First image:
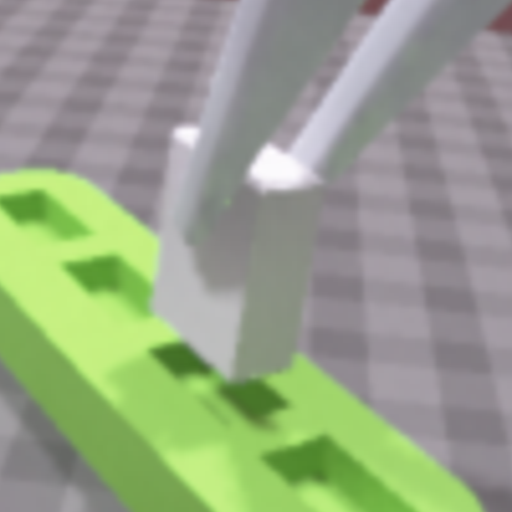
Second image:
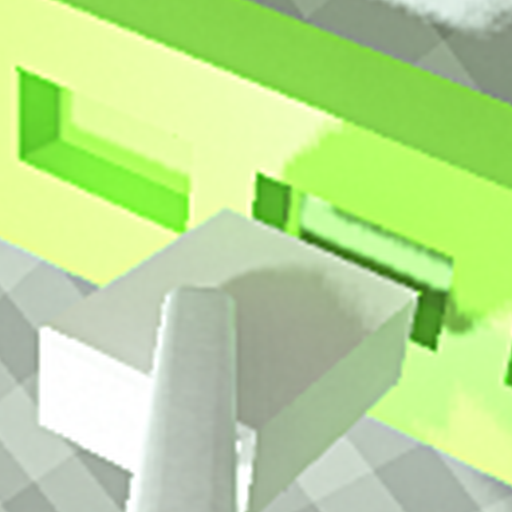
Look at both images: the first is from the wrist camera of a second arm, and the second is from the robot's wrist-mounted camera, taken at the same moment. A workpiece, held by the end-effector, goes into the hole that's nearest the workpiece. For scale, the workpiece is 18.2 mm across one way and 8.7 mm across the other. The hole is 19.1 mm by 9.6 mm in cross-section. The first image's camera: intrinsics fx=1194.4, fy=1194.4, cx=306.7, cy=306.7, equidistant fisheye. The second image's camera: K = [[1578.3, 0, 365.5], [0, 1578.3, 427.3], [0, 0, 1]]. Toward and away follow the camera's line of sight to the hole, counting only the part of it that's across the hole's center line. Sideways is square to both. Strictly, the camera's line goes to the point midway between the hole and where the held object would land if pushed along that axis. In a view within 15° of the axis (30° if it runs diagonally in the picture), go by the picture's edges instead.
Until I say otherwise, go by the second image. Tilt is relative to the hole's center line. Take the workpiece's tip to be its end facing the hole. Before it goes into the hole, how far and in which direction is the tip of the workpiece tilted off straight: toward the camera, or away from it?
2.6° away from the camera

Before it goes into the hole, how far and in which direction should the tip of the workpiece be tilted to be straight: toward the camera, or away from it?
2.6° toward the camera

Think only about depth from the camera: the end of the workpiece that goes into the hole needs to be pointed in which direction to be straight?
Toward the camera

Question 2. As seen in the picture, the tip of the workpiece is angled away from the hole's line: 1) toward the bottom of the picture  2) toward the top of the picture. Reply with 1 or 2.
1

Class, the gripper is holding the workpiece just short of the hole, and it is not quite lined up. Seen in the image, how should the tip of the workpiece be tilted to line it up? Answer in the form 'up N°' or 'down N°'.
up 1.6°
